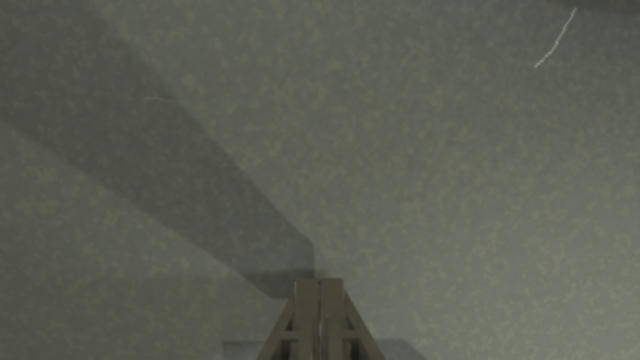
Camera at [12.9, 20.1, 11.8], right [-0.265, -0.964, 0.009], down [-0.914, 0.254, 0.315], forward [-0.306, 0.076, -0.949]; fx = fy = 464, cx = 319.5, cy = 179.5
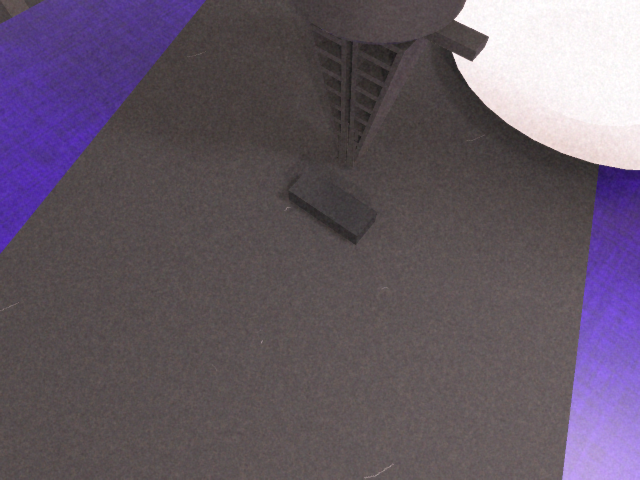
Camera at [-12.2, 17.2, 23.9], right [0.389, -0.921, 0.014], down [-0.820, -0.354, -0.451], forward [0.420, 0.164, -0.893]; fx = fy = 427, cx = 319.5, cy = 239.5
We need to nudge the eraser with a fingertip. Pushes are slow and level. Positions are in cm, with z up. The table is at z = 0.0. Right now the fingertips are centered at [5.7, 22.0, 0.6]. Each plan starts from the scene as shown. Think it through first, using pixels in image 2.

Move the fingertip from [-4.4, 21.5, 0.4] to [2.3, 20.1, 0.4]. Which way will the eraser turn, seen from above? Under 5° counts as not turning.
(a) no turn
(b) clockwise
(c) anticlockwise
Center of mass: [331, 205]
Path: [299, 287] to [361, 204]
Looking along the push, its line passes 1.4 cm right of the center of mass.
Pushing on the right turns it counterclockwise.
Answer: c

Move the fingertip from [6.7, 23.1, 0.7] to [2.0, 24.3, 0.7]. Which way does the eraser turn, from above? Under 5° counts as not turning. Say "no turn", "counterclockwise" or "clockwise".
Center of mass: [331, 205]
Path: [343, 138] to [300, 184]
Looking along the push, its line passes 2.6 cm right of the center of mass.
Pushing on the right turns it counterclockwise.
Answer: counterclockwise

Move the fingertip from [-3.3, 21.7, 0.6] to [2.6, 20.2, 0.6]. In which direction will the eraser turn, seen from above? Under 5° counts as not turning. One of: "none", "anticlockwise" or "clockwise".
Center of mass: [331, 205]
Path: [302, 266] to [361, 198]
Looking along the push, its line passes 1.2 cm right of the center of mass.
Pushing on the right turns it counterclockwise.
Answer: anticlockwise

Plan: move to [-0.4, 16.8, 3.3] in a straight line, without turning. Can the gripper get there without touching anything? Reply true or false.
Path of the gripper's tip: [352, 154] to [405, 235]
Height above the table: 0.6 cm to 3.3 cm
Nothing is in the way.
Answer: true

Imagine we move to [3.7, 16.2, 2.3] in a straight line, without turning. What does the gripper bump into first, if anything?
Path of the gripper's tip: [352, 154] to [433, 192]
Height above the table: 0.6 cm to 2.3 cm
Nothing is in the way.
Answer: Nothing

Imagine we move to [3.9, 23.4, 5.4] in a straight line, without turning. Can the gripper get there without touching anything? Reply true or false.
Path of the gripper's tip: [352, 154] to [325, 117]
Height above the table: 0.6 cm to 5.4 cm
Nothing is in the way.
Answer: true
